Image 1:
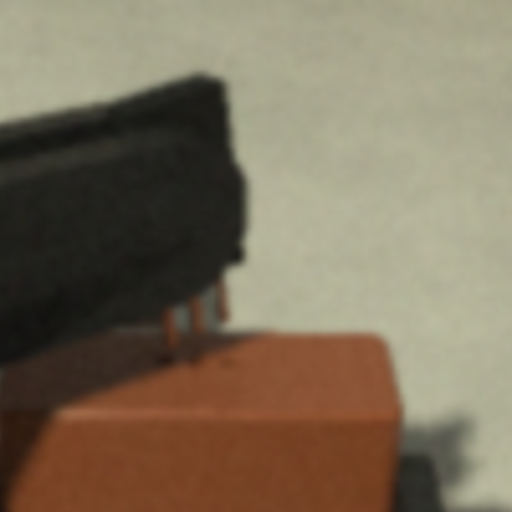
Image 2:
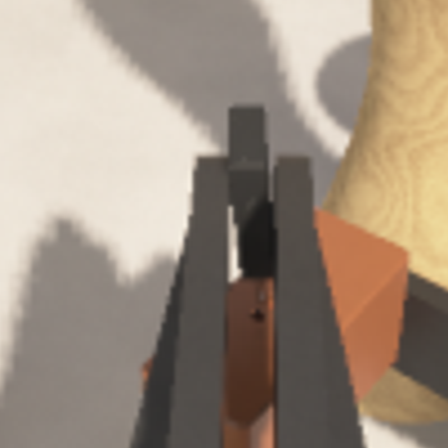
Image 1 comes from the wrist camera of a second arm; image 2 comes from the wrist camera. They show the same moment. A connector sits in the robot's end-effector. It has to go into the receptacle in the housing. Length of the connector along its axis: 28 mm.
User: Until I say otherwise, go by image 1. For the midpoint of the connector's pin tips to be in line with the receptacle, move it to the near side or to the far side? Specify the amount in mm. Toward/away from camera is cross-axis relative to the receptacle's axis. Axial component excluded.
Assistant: near side, 2 mm
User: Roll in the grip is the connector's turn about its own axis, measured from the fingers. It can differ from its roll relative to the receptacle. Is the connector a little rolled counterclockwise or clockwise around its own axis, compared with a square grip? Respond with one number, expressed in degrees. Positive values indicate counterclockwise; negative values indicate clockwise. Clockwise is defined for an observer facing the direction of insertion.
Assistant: 0
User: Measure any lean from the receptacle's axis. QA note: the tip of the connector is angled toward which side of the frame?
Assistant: Right
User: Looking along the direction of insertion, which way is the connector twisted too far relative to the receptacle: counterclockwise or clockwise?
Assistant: counterclockwise
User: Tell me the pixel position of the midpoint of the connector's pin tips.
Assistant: [197, 332]
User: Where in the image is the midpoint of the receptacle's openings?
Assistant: [197, 361]
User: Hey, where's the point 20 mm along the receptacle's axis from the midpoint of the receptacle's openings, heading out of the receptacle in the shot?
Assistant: [199, 189]
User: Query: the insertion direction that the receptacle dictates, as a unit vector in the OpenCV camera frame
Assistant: [0.01, 0.81, 0.59]
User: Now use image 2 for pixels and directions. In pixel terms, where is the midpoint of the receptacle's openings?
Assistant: [273, 301]
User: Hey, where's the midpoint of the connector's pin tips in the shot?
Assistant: [259, 283]
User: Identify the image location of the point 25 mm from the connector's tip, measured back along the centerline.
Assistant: [248, 150]
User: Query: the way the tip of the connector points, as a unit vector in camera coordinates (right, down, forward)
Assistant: [0.11, 0.70, 0.71]
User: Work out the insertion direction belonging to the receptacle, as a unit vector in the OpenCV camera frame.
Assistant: [0.03, 0.76, 0.65]
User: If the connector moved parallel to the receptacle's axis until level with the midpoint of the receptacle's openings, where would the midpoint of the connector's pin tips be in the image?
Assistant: [259, 294]
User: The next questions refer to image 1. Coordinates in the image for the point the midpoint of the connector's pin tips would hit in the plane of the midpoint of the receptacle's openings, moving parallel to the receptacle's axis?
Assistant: [197, 350]
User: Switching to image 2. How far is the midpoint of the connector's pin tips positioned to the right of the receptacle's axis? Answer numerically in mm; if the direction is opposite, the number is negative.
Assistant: -2
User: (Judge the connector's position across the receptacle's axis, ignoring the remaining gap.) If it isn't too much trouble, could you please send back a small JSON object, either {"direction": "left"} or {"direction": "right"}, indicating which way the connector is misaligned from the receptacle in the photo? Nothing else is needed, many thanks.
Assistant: {"direction": "left"}
